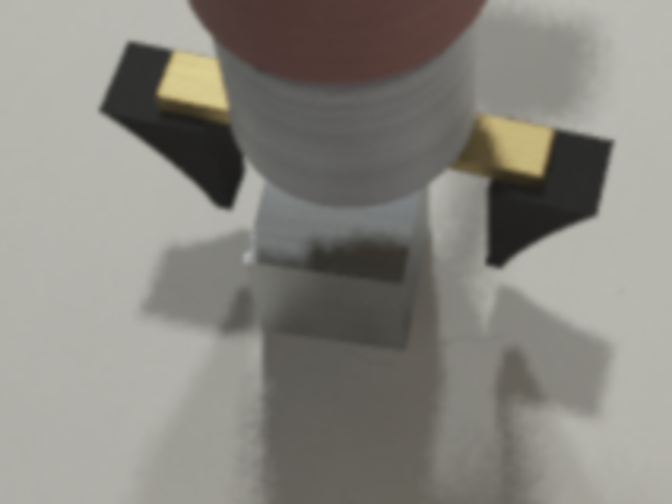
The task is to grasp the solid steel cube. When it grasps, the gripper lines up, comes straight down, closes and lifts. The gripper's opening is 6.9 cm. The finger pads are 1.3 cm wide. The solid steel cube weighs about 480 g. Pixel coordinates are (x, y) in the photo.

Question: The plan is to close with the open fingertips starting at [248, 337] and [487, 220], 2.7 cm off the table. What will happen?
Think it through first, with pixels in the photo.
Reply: Way in: clear.
The fingers overlap it by 1.3 cm from their tips.
They meet a corner or a slope.
That's too steep for friction to hold.
Answer: It slips out as the fingers close.
